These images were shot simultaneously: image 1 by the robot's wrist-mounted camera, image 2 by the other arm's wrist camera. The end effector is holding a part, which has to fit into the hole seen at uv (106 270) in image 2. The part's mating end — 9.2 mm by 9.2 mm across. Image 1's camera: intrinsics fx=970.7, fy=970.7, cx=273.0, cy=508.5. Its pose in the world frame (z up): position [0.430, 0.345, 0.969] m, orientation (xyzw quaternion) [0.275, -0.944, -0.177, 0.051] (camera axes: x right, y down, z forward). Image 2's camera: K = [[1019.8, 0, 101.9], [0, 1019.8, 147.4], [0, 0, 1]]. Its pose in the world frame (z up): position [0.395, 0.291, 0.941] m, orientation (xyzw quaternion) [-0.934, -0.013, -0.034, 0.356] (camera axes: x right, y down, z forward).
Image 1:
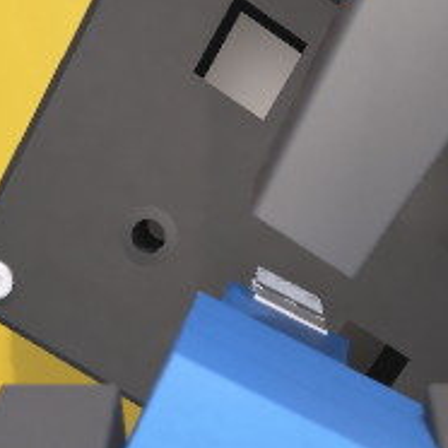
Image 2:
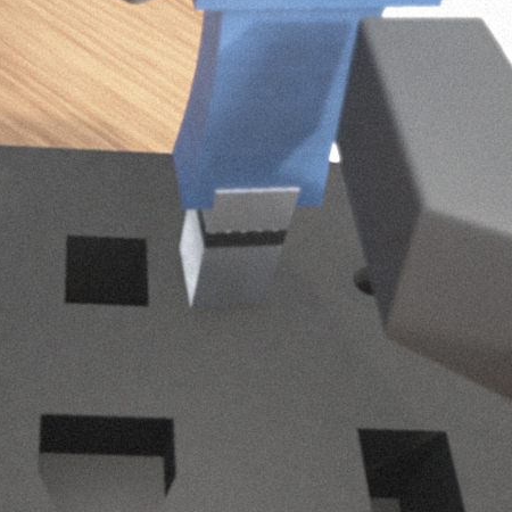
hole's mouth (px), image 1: (358, 370)
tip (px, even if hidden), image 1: (273, 311)
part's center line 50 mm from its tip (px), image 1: (273, 421)
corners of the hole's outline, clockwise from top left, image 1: (348, 318), (410, 359), (367, 420), (306, 381)
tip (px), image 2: (220, 277)
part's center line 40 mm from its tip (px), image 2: (280, 37)
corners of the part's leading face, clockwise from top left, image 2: (181, 250), (248, 248), (261, 304), (191, 307)
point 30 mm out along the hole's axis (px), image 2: (128, 104)
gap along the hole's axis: 0.3 mm
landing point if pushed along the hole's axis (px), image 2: (220, 278)
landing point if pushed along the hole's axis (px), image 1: (273, 311)
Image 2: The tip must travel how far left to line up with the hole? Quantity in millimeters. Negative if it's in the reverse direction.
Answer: 14.2
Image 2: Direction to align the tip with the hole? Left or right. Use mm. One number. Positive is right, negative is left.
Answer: -14.2
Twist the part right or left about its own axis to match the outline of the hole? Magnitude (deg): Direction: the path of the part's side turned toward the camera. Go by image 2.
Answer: left, 5 degrees
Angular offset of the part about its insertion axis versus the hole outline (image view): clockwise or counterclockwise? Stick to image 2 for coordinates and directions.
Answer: counterclockwise
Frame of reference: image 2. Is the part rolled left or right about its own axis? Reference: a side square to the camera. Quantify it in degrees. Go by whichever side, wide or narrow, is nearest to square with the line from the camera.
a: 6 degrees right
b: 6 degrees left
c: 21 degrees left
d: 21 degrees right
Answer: d
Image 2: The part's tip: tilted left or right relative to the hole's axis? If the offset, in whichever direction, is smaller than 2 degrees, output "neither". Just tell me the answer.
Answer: neither
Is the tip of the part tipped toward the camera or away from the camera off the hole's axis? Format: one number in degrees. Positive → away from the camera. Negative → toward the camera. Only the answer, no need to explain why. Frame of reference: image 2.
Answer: -1
